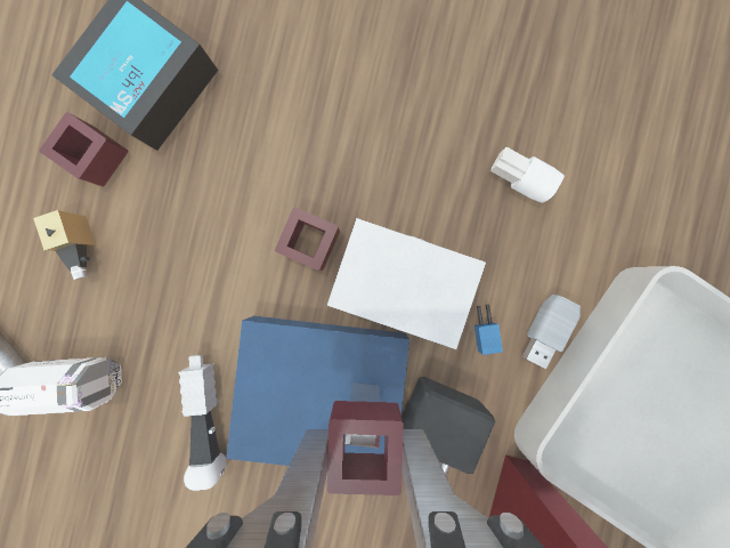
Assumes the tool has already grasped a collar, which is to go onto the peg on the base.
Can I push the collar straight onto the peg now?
Not yet. Roll the collar 5° clockwise, as seen from its tail end. Then push it straight on.
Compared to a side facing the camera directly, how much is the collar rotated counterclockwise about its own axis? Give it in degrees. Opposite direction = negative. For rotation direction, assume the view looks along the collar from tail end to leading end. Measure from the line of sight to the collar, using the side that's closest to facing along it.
-2
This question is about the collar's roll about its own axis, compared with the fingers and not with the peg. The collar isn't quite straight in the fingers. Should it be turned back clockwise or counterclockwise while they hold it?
It should be turned back counterclockwise, 2 degrees.
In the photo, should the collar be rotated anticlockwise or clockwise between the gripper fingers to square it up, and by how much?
It should be rotated 2° anticlockwise between the fingers.
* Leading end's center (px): [365, 433]
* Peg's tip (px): [363, 432]
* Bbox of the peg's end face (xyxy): [350, 419, 377, 446]
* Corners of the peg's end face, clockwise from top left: [353, 419], [377, 421], [374, 446], [350, 443]
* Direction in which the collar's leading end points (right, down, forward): [0.00, 0.00, 1.00]
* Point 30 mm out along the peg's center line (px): [363, 502]
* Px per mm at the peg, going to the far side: 2.5
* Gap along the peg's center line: 0.2 mm
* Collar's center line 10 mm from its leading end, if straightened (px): [365, 451]
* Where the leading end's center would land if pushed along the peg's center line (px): [365, 433]
